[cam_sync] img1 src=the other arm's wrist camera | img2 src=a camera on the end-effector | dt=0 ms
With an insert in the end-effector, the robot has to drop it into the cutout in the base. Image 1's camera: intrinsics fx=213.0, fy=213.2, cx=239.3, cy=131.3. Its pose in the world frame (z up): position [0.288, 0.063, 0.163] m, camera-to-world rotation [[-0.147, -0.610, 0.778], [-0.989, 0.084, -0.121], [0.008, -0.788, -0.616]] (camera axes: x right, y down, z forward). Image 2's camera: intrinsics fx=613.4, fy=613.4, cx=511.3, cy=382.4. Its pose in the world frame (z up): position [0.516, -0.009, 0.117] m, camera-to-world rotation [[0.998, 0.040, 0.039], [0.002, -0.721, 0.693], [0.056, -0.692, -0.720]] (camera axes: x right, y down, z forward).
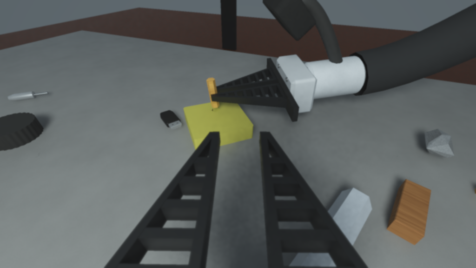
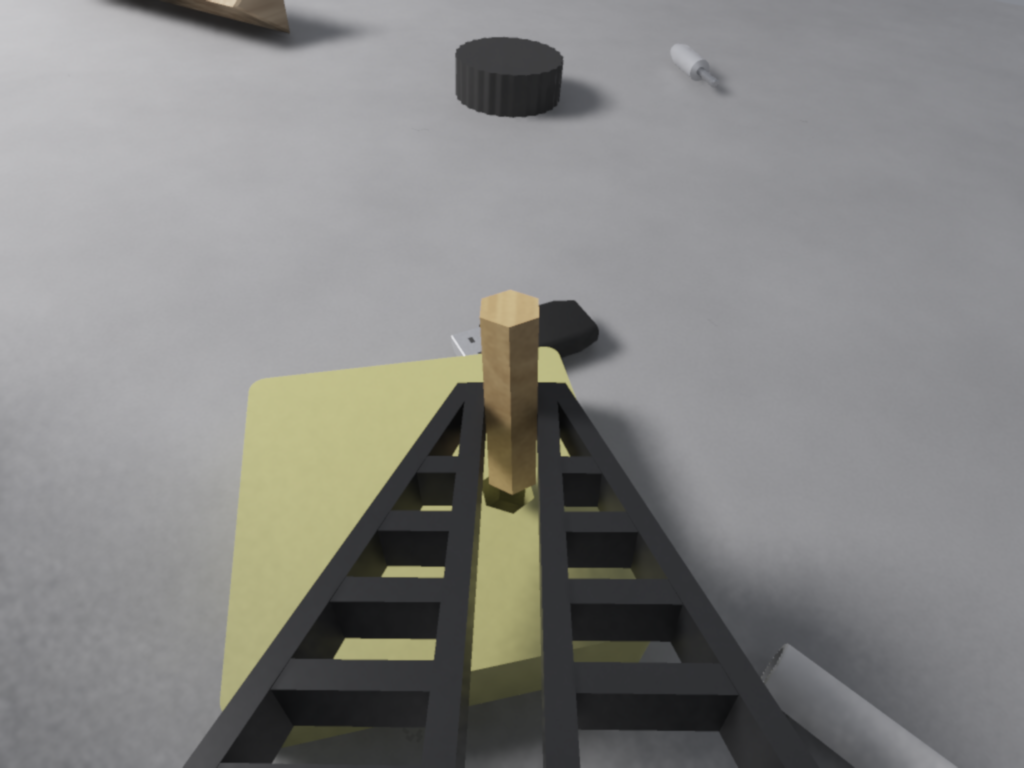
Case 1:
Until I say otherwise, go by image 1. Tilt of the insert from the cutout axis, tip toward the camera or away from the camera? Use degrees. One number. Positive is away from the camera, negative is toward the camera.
4

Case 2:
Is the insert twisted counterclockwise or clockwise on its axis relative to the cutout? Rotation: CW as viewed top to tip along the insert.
clockwise

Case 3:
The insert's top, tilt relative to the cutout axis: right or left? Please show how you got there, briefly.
Tip at [215, 105]
30 mm back along its center line: [211, 84]
If it were straight, that would be at [213, 83]
The difference has a component of 2.4 px left
At about 0.86 px/mm, that's 2.4 / 0.86 = 2.8 mm
Its top leans asin(2.8 / 30) = 5° that way, so its tip points right
Answer: left

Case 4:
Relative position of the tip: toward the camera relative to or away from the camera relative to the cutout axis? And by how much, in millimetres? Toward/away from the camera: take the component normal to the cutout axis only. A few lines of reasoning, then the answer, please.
Image 1: tip at [215, 105], cutout at [215, 109]
Image 2: tip at [512, 473], cutout at [507, 489]
Let g be the gap along the axis, d the offset away from image 1's camera, and s the offset to the right in image 1
s ≈ -0.1 mm
In image 1 it looks 4.9 mm out along the axis: 0.85 g + 0.53 d = 4.9
In image 2 it looks 0.8 mm across the axis (right is positive): 1.0 d + 0.05 s = 0.8
Solving: g = 5.3 mm, d = 0.8 mm
Answer: 0.8 mm away
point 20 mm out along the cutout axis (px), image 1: [214, 95]
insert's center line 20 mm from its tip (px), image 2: [511, 393]
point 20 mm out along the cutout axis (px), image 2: [513, 423]
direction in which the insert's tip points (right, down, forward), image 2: [0.01, 0.76, 0.65]
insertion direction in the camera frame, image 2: [-0.06, 0.69, 0.72]
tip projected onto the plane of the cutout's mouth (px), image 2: [511, 489]
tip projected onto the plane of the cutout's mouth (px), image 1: [215, 109]

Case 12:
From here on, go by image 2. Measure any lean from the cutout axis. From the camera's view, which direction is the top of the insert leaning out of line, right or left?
Left
